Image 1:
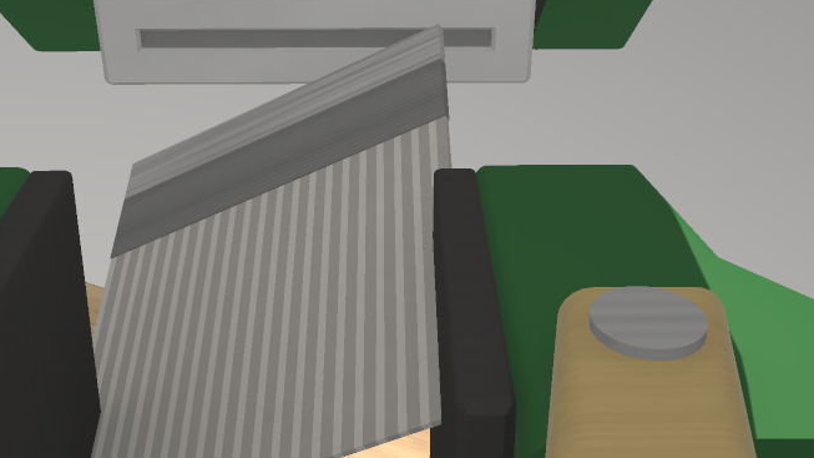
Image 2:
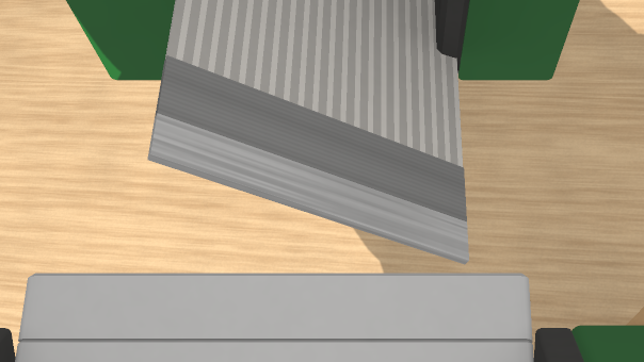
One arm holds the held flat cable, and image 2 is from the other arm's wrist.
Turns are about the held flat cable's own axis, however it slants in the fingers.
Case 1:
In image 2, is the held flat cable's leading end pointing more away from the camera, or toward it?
Toward

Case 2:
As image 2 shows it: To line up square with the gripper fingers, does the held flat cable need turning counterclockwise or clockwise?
Counterclockwise
